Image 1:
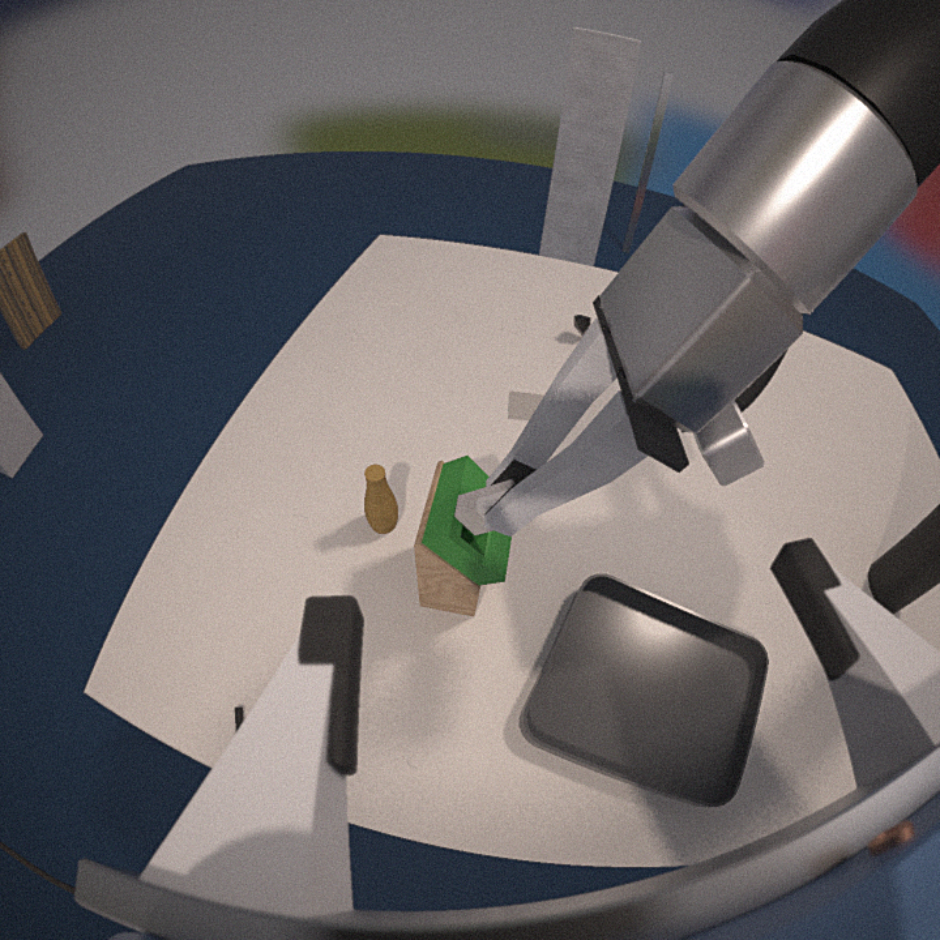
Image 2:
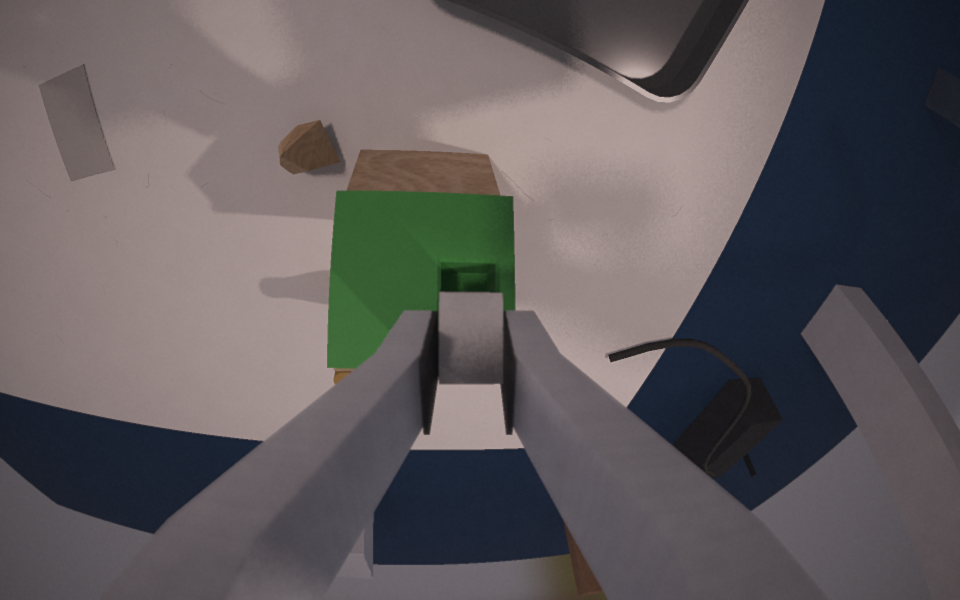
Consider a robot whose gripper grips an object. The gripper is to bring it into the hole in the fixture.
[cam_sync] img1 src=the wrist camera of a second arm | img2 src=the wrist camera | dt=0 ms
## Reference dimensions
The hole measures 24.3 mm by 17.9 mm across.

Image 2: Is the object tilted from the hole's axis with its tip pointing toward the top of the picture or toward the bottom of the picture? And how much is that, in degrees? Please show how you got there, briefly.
Tip at (462, 347)
30 mm back along its center line: (469, 339)
If it were straight, that would be at (476, 344)
The difference has a component of 5.1 px toward the top of the picture
At about 4.2 px/mm, that's 5.1 / 4.2 = 1.2 mm
Its tail end leans asin(1.2 / 30) = 2° that way, so its tip points toward the bottom of the picture
Answer: down, 2 degrees
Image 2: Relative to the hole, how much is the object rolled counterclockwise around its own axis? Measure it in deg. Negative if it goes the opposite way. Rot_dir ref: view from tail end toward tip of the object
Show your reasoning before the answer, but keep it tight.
Across its tip, its midline runs from (438, 347) to (485, 347)
Matched to the hole, that would run from (438, 347) to (485, 347)
So it's rolled about 0°
Answer: 0
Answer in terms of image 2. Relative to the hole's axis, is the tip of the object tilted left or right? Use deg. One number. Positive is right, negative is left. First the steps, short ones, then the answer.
Tip at (462, 347)
30 mm back along its center line: (469, 339)
If it were straight, that would be at (476, 344)
The difference has a component of 7.2 px left
At about 4.17 px/mm, that's 7.2 / 4.17 = 1.7 mm
Its tail end leans asin(1.7 / 30) = 3° that way, so its tip points right
Answer: 3
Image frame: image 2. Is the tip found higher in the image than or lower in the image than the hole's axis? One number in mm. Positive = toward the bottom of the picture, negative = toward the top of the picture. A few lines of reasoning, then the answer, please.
Tip at (462, 347), hole at (468, 299)
Gap along the axis ≈ 3.7 mm
Pushed straight in, it lands at (461, 347)
Its miss has a component of 48.7 px toward the bottom of the picture
Scale that way ≈ 3.14 px/mm
Offset = 48.7 / 3.14 = 15.5 mm
Answer: 15.5
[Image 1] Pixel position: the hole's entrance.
(476, 533)
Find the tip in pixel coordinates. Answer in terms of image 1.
(466, 515)
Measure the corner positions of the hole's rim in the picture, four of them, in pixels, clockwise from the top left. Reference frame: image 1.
(467, 510), (490, 531), (485, 556), (461, 536)
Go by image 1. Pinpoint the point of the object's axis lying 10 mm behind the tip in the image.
(481, 511)
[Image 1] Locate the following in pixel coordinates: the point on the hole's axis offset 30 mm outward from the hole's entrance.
(518, 524)
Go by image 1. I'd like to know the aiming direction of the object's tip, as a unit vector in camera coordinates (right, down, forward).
[-0.82, 0.28, 0.50]
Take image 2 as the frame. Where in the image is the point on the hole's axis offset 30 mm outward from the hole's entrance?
(484, 283)
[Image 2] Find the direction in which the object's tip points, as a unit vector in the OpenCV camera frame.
[-0.08, 0.17, 0.98]
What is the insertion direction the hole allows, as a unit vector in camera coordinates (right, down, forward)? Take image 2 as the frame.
[-0.14, 0.13, 0.98]
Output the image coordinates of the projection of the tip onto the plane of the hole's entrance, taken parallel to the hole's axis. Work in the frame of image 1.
(461, 517)
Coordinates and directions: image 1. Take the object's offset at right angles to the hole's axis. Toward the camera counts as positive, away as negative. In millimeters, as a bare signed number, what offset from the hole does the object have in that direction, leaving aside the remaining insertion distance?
10.5
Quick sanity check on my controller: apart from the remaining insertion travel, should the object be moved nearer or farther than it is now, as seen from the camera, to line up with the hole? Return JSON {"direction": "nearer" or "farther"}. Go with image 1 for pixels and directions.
{"direction": "farther"}
